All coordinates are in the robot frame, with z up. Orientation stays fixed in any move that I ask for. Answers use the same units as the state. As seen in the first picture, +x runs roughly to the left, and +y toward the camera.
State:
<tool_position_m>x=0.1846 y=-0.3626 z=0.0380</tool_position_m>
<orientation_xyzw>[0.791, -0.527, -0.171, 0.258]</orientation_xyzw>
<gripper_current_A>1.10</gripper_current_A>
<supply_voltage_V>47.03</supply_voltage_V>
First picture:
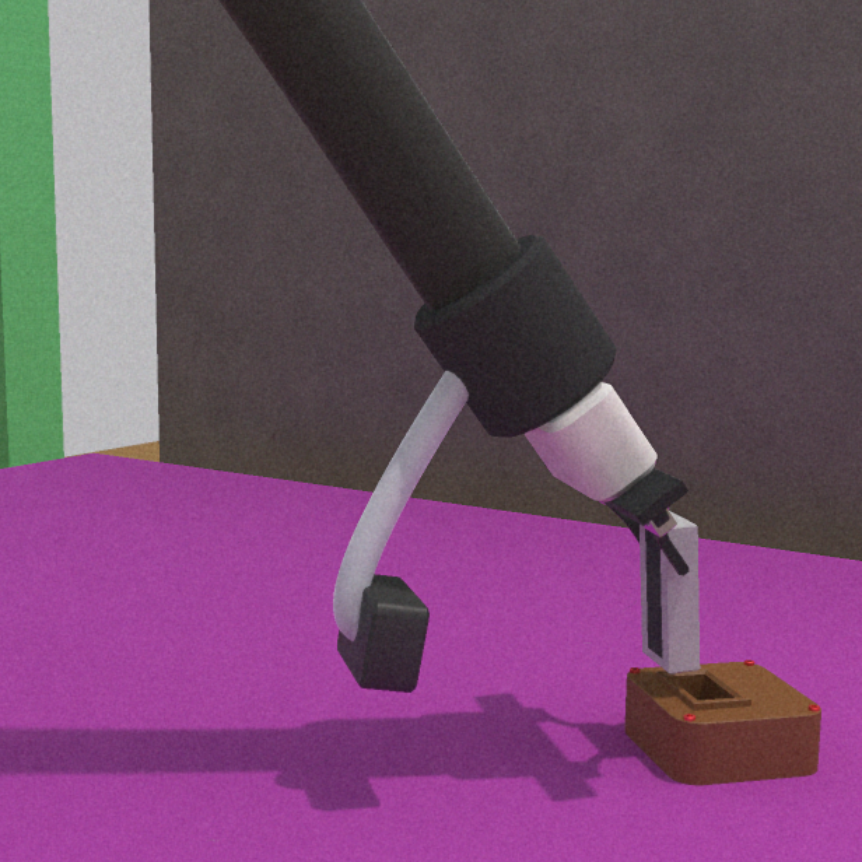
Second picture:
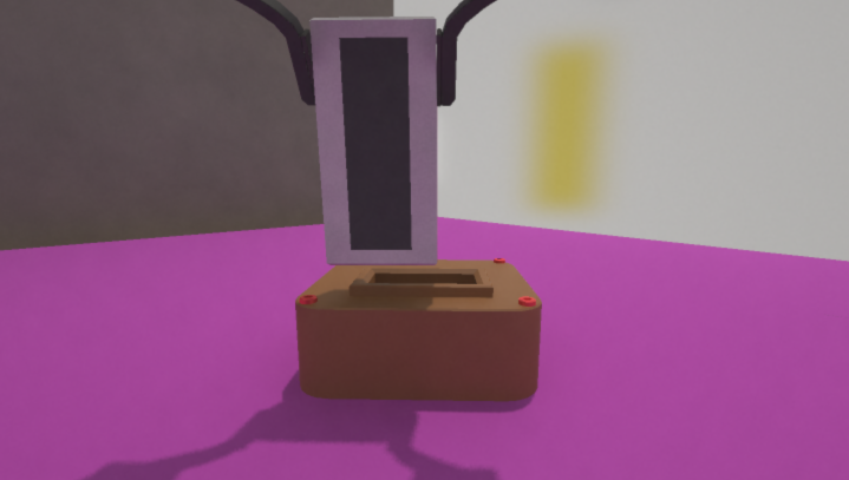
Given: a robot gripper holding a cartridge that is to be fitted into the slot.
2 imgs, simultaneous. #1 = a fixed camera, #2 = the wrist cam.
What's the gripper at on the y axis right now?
-0.3626 m
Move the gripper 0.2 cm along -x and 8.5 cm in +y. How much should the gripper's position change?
x=-0.0020 y=0.0850 z=0.0000
